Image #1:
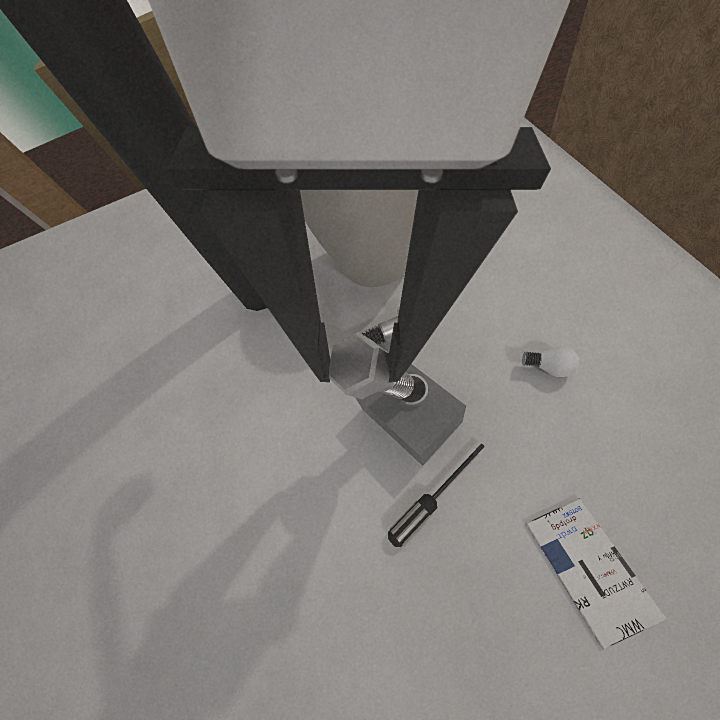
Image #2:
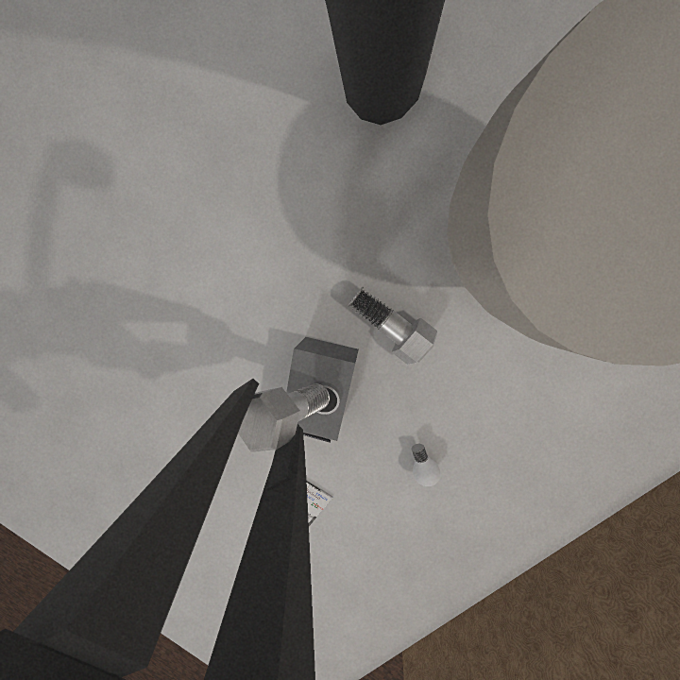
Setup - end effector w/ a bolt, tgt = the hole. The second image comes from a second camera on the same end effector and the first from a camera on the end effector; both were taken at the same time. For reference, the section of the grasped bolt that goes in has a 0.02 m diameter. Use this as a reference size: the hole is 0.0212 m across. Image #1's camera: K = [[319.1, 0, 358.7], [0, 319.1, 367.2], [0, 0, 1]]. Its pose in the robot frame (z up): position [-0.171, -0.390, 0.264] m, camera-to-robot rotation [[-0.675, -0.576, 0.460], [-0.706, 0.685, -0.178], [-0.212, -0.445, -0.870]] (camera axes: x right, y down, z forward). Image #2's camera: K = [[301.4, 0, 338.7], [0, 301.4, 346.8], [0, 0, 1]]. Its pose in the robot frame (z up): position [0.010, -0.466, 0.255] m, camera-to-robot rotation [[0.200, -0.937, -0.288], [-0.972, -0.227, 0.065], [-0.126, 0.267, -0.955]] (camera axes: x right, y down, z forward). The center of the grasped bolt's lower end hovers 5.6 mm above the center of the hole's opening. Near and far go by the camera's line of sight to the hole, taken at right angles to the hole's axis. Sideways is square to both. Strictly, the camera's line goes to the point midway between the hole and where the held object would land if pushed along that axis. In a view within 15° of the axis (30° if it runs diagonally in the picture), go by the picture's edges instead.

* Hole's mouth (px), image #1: (411, 388)
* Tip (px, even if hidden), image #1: (401, 385)
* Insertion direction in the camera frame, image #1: [0.21, 0.45, 0.87]
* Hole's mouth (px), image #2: (323, 400)
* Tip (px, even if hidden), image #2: (318, 396)
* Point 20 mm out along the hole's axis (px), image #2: (318, 412)
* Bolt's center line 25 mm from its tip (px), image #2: (300, 404)
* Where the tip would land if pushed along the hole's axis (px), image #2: (319, 393)
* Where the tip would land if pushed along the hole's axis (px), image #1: (402, 388)

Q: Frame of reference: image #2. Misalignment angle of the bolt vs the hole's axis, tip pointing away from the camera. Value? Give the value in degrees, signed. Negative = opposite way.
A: +2

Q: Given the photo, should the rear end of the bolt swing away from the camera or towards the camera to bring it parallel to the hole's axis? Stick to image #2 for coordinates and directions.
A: Away

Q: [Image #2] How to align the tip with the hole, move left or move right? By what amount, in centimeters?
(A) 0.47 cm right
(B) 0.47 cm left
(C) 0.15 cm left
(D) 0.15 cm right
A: A

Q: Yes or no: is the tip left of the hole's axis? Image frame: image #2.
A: Yes

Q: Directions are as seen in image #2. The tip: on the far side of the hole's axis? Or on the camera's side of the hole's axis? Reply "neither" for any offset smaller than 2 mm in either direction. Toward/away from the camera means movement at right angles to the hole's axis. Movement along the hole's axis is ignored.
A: Camera's side

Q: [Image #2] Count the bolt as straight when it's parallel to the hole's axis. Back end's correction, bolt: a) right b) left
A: a

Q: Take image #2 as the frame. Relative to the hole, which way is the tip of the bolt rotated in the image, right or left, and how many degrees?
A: Right, 21 degrees
